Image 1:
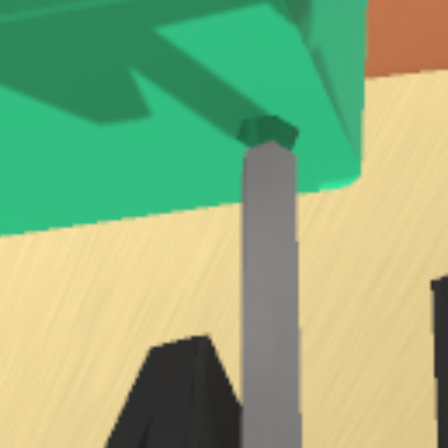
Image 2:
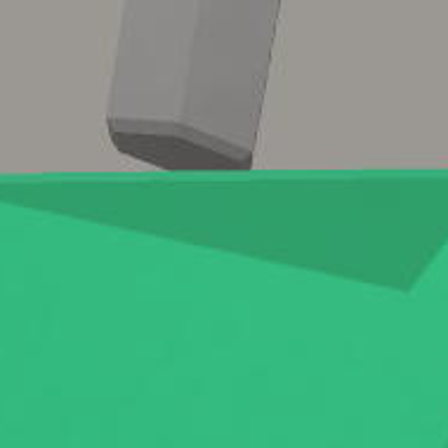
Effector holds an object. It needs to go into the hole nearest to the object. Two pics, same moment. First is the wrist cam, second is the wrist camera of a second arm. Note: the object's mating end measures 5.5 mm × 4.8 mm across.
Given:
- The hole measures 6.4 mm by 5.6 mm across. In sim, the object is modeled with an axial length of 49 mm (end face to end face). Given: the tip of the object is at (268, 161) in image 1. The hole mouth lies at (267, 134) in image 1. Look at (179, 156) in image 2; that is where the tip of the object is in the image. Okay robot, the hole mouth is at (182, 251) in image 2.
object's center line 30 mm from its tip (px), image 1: (270, 397)
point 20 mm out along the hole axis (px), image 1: (256, 315)
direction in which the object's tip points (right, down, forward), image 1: [-0.02, -0.73, 0.68]
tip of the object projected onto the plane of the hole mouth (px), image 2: (180, 248)
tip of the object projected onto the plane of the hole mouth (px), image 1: (270, 134)
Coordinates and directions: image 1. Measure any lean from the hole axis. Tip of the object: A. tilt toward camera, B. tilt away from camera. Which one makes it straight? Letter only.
A
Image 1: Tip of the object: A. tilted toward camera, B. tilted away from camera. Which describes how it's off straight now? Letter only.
B
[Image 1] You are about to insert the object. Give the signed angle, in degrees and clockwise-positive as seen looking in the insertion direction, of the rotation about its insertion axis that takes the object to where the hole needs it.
+7°
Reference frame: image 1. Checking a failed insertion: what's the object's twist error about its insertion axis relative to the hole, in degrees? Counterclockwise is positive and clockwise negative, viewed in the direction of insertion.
7°
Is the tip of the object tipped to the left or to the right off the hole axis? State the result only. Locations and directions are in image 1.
left
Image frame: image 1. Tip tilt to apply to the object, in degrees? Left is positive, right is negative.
-3°
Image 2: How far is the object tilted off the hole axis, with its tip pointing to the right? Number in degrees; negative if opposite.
-11
